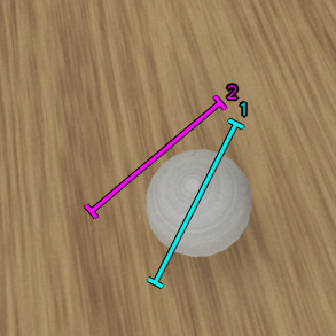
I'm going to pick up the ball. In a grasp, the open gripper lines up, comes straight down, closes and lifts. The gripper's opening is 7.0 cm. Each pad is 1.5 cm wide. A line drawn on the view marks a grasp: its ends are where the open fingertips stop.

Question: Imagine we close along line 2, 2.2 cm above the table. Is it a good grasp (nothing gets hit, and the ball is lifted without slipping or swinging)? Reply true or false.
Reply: false
